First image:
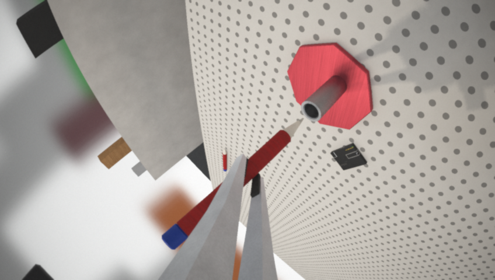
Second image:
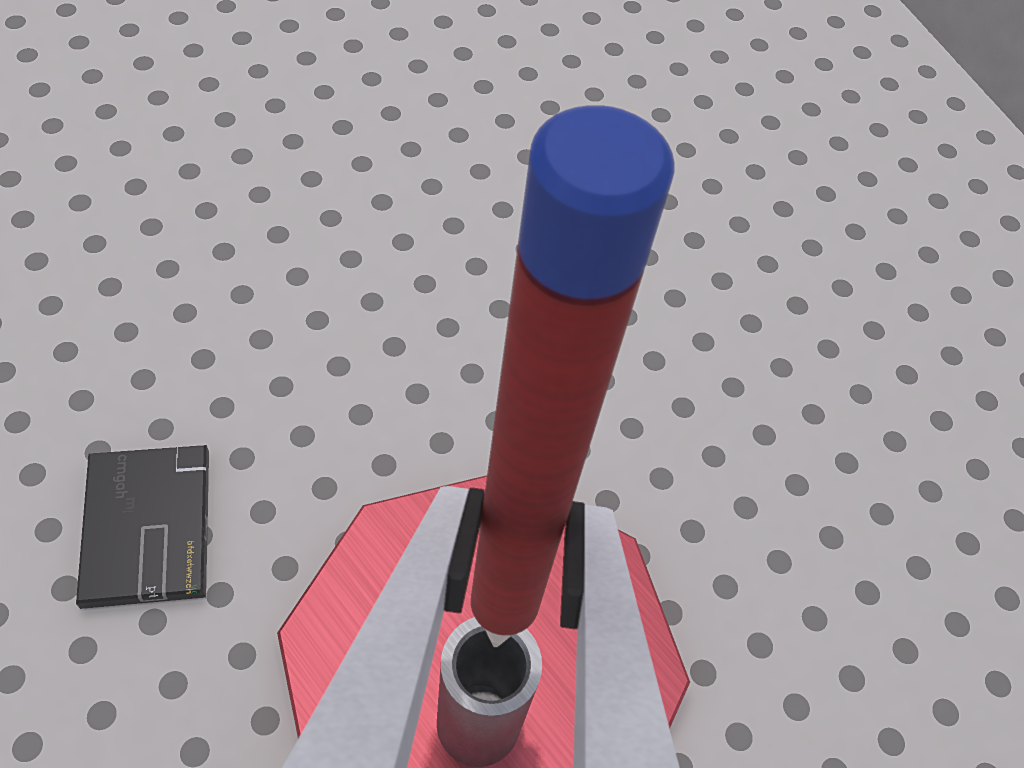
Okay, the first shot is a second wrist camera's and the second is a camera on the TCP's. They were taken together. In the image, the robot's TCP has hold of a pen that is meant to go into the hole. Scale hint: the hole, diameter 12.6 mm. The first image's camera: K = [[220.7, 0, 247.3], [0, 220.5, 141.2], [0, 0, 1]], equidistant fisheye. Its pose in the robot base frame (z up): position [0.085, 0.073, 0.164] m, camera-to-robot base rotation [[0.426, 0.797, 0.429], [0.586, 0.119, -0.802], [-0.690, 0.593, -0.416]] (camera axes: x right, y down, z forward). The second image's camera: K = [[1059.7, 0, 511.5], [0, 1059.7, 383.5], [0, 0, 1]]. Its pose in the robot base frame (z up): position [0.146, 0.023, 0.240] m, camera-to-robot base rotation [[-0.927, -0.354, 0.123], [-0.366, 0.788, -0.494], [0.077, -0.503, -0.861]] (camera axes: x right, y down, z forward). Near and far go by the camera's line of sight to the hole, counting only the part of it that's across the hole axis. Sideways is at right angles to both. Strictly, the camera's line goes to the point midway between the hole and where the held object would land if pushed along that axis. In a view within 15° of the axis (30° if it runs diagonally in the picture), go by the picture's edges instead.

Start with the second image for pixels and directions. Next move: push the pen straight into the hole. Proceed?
Yes. It's lined up and straight, so slide it straight in.
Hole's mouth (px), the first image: [310, 111]
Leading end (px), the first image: [303, 118]
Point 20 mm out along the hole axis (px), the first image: [295, 126]
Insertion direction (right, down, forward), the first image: [0.69, -0.59, 0.42]
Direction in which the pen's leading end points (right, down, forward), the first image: [0.69, -0.59, 0.42]
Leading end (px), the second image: [495, 644]
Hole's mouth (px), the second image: [491, 663]
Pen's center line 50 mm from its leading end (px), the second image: [520, 531]
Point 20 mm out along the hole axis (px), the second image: [499, 629]
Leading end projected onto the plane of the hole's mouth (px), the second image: [492, 659]
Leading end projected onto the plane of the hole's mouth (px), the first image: [310, 111]
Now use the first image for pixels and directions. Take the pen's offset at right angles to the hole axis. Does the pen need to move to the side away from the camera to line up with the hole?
No
